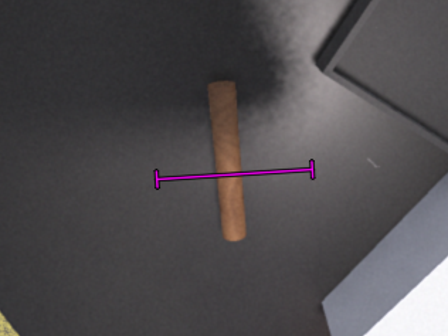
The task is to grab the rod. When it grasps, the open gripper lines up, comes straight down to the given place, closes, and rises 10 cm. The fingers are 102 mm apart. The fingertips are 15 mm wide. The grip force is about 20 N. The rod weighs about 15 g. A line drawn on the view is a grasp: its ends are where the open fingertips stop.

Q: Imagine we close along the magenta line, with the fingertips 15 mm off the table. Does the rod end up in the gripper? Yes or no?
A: No
